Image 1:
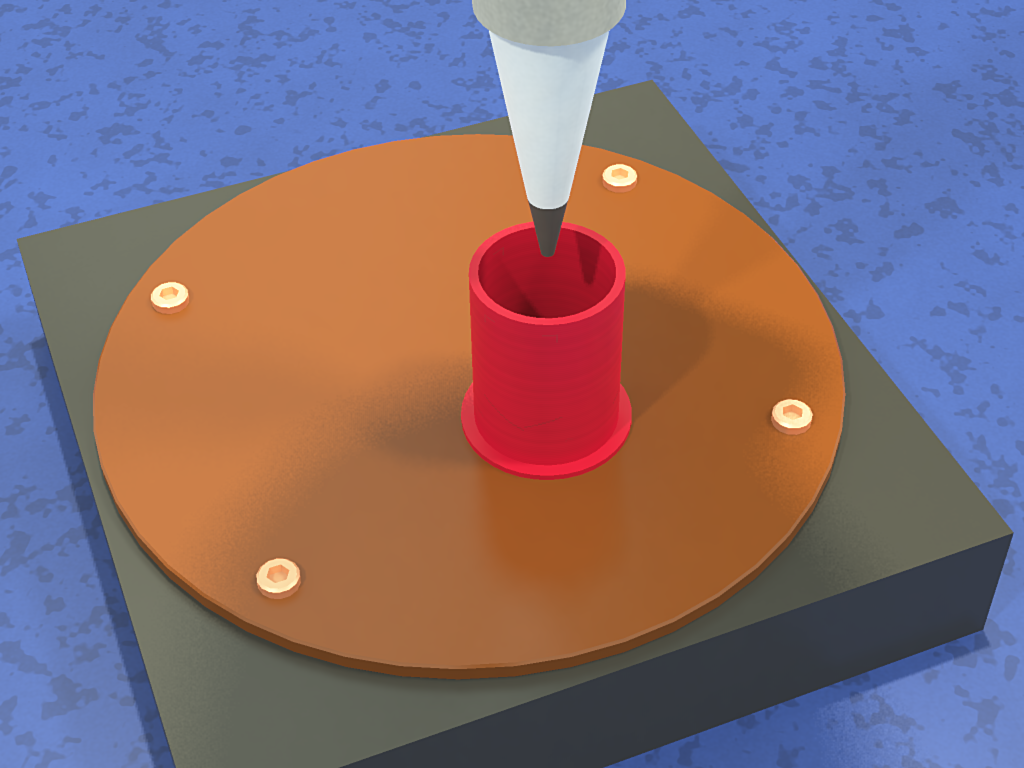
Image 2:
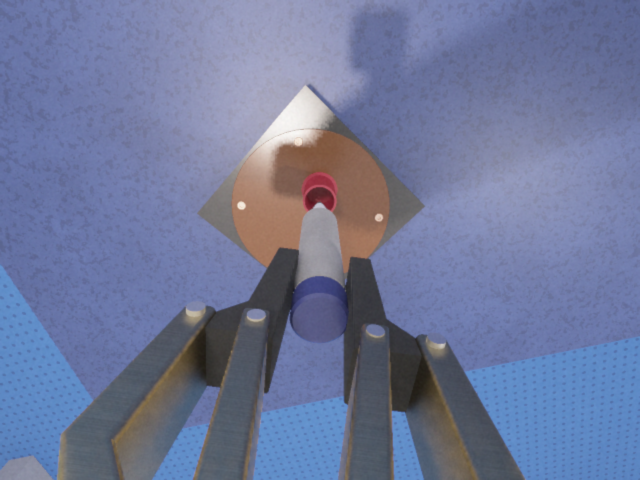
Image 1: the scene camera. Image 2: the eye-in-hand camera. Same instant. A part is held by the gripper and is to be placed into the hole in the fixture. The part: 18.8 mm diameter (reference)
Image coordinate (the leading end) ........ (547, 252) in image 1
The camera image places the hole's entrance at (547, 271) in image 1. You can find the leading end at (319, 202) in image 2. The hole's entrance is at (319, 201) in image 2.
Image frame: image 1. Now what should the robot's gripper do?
It's lined up and straight, so guide it straight in.
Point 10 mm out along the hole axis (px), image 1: (547, 216)
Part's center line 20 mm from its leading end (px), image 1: (548, 136)
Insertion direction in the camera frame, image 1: [0.01, 0.70, 0.71]
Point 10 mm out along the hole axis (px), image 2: (319, 205)
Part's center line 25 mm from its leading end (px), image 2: (319, 215)
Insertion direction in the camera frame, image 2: [-0.01, -0.38, 0.93]
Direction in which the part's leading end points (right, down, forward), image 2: [-0.01, -0.38, 0.92]
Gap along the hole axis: 3.5 mm
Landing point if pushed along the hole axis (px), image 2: (319, 201)
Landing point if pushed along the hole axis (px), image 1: (547, 271)
